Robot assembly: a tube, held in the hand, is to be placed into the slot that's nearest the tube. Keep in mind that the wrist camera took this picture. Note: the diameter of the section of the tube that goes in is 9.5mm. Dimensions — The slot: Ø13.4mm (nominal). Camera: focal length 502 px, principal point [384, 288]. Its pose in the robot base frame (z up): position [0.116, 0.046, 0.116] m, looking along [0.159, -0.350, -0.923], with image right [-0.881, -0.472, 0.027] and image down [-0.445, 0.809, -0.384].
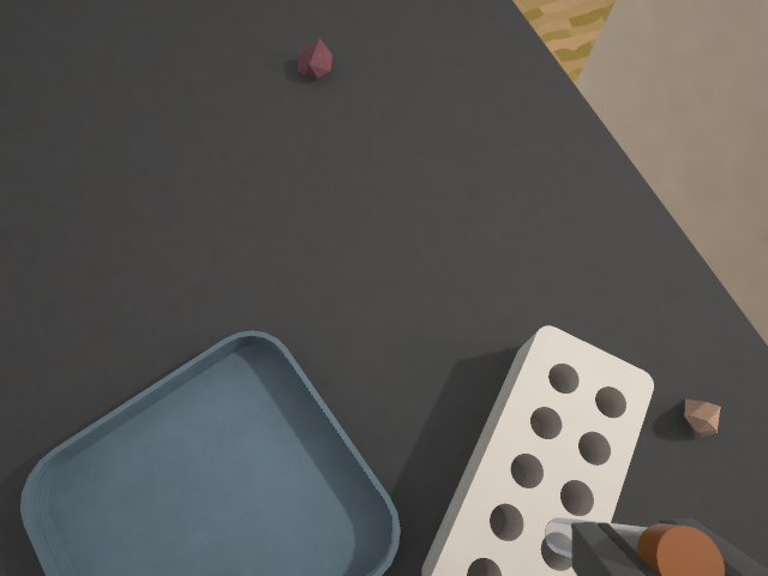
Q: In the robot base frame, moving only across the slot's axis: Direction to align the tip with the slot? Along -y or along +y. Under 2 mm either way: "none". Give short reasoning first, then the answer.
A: Move right ≈ -0.4 mm, along [-0.88, -0.47, 0.00]
Move down in the image ≈ -0.9 mm, along [-0.47, 0.88, 0.00]
y: -0.4 × -0.47 + -0.9 × 0.88 = -0.6 mm
Answer: none
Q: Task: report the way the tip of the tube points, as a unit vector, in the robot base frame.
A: [0.01, 0.00, -1.00]
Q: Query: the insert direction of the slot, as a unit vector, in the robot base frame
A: [0.00, 0.00, -1.00]
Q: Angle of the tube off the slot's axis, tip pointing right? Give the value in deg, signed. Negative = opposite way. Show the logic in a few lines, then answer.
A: Tip at [560, 535]
50 mm back along its center line: [653, 555]
If it were straight, that would be at [651, 554]
The difference has a component of 1.6 px right
At about 5.13 px/mm, that's 1.6 / 5.13 = 0.3 mm
Its tail end leans asin(0.3 / 50) = 0° that way
Answer: 0
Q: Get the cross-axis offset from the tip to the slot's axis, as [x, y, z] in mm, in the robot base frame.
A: [0.8, -0.6, 0.0]
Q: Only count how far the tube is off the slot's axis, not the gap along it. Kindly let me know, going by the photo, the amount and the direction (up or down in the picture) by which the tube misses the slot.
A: Down, 0.9 mm
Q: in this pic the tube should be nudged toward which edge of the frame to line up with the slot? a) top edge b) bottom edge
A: a
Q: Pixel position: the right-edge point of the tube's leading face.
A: [575, 535]
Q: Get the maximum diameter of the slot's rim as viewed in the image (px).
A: 38 px
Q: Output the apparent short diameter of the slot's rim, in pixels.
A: 33 px
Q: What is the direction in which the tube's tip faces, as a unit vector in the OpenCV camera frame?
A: [-0.03, 0.38, 0.92]
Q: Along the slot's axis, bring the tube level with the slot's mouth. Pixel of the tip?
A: [508, 524]
